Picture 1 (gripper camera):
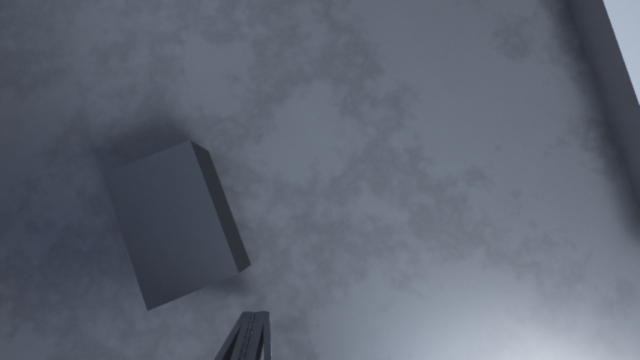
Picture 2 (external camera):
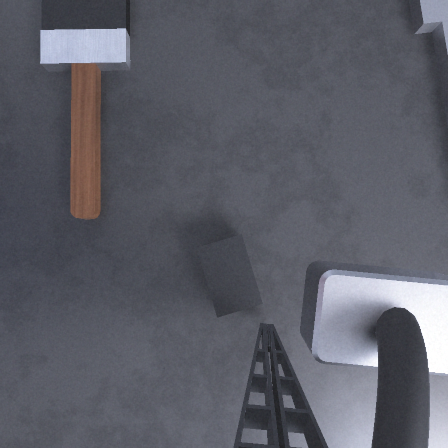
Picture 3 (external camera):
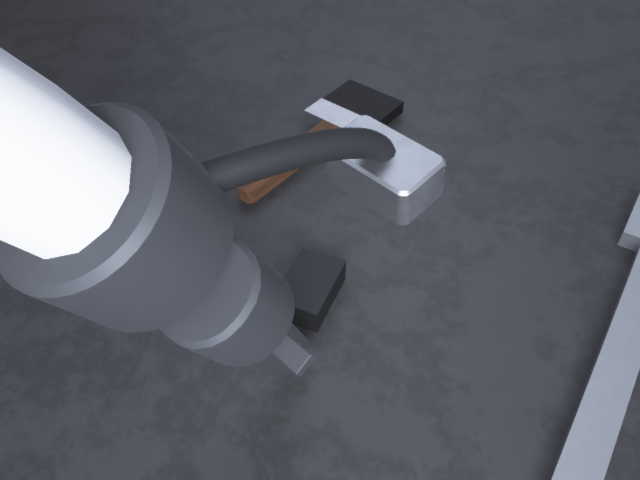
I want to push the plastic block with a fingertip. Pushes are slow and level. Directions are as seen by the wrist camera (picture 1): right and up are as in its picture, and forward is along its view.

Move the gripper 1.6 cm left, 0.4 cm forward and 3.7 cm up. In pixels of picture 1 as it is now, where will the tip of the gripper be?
(215, 214)

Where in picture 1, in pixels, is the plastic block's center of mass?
(181, 222)

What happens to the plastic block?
It slides, and turns counterclockwise by about 25° (seen from above).

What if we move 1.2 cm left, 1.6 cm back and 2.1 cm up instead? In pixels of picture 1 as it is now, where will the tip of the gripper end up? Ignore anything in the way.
(207, 273)

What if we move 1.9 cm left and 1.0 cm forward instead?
(214, 305)
